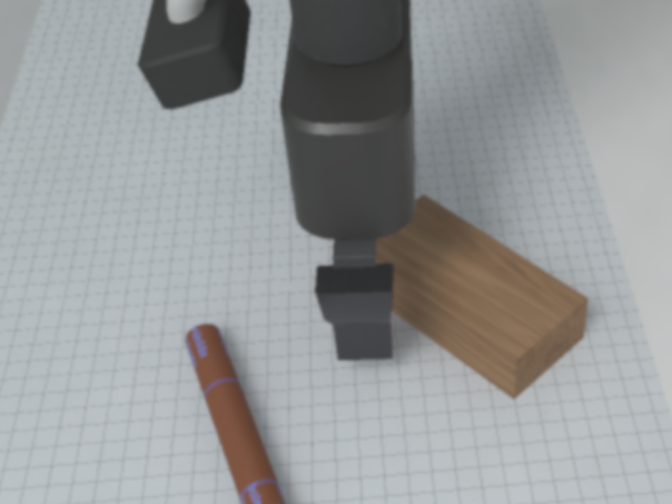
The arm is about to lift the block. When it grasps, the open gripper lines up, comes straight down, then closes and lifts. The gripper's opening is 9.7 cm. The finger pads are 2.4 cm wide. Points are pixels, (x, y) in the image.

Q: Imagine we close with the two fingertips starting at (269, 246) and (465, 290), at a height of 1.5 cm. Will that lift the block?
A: No
